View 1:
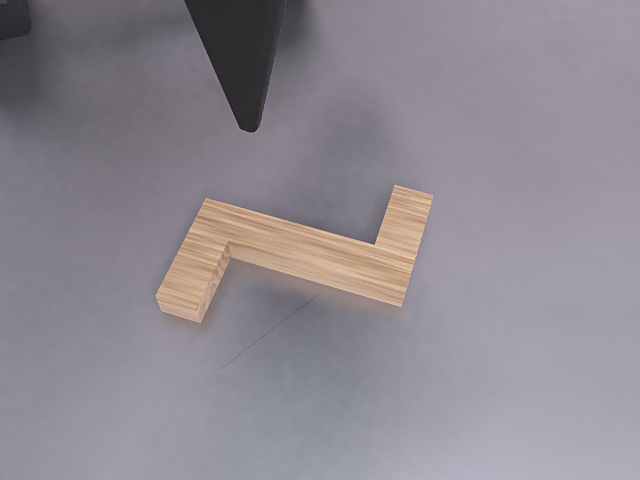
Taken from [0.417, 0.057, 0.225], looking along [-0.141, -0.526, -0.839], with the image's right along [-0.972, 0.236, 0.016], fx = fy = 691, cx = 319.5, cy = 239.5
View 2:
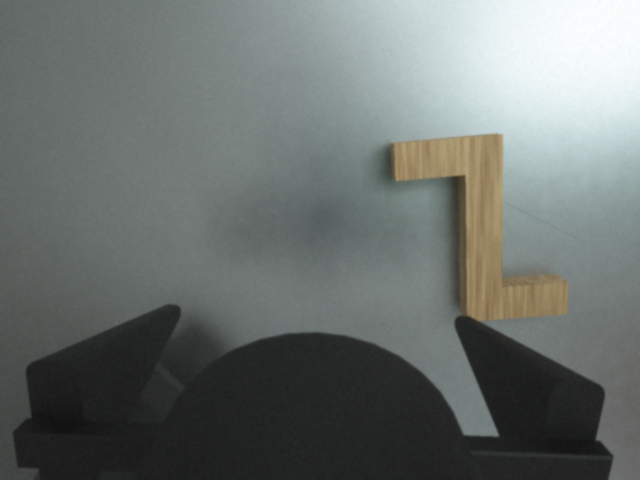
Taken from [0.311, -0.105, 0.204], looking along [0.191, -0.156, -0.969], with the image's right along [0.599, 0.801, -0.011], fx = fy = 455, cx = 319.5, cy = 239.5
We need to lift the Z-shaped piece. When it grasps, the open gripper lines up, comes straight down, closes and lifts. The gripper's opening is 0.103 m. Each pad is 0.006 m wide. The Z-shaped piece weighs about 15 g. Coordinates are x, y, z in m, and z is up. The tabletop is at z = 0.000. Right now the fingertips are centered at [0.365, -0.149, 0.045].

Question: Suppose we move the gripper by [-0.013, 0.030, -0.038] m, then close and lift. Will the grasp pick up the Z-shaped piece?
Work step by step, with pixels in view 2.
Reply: Open fingertips: [238, 216] and [471, 226]
Their height above the table: 0.007 m
Way in: a finger hits the Z-shaped piece at [479, 223].
Answer: No.

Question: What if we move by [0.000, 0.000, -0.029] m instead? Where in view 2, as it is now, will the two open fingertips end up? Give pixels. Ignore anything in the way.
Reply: [201, 285] and [436, 294]

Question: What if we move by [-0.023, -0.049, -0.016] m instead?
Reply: [69, 320] and [315, 329]
